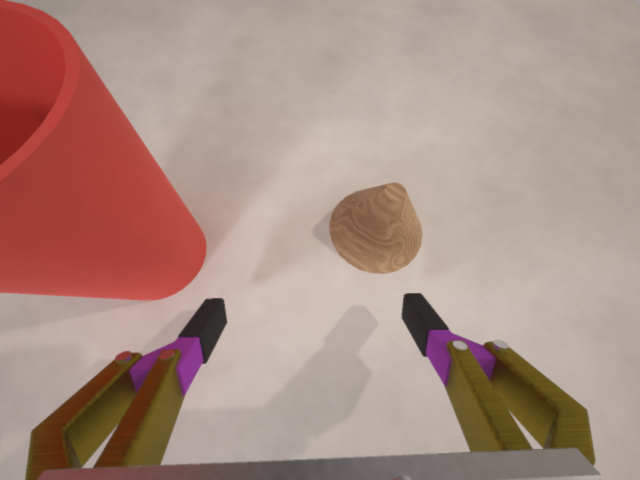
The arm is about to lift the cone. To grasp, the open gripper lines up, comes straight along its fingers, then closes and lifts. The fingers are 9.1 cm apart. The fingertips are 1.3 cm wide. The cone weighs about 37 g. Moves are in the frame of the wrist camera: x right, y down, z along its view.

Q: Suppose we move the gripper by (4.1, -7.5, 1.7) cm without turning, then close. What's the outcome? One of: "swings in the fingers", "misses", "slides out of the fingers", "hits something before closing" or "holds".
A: slides out of the fingers

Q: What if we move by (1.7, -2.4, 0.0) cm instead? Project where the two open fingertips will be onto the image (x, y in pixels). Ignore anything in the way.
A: (258, 263) and (434, 259)

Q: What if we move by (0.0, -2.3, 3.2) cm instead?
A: (244, 260) and (386, 257)
